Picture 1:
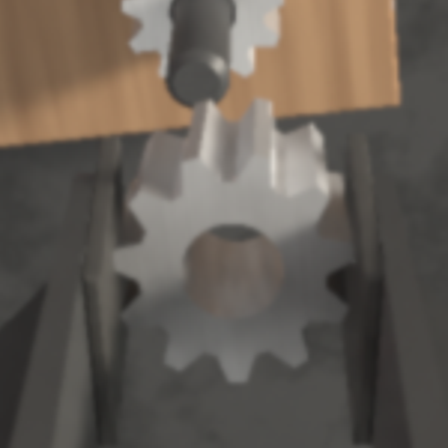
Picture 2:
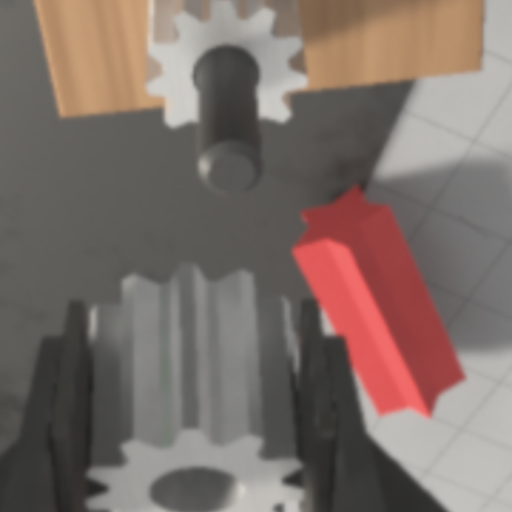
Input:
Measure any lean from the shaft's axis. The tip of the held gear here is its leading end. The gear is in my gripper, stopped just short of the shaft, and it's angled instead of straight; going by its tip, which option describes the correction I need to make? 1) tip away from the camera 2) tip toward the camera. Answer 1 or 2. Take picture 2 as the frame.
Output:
1
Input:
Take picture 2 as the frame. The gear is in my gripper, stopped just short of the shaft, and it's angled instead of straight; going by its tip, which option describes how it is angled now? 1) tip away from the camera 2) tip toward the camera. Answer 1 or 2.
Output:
2
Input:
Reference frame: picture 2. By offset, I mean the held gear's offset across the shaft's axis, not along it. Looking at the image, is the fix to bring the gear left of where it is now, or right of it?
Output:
The fix is to bring it right.
